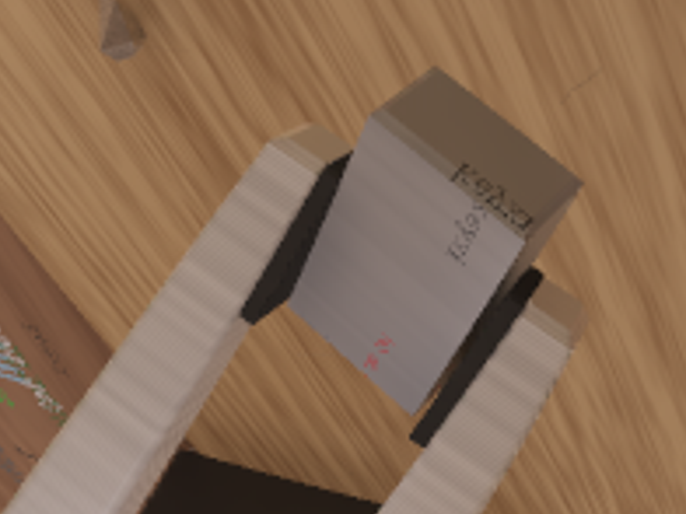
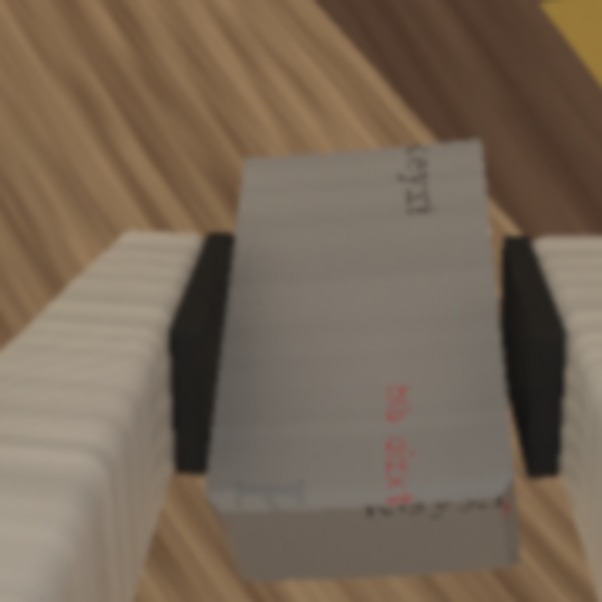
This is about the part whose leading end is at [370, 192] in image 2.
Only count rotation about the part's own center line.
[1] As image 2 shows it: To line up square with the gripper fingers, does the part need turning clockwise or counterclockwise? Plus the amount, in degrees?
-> 7° clockwise

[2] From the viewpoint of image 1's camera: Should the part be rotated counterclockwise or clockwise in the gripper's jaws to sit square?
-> Counterclockwise
